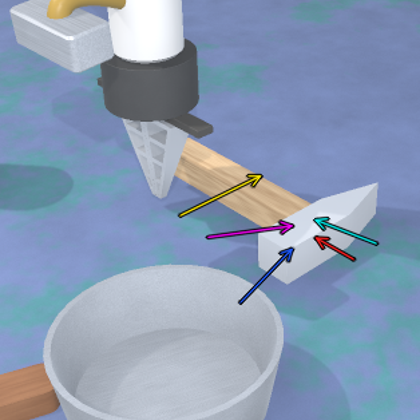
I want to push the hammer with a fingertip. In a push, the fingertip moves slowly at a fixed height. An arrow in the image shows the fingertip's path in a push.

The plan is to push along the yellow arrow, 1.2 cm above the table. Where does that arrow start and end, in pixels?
From (180, 215) to (260, 176)

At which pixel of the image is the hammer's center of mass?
(309, 228)

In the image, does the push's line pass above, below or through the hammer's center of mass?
Above it

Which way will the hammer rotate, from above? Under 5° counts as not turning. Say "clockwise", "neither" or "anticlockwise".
clockwise
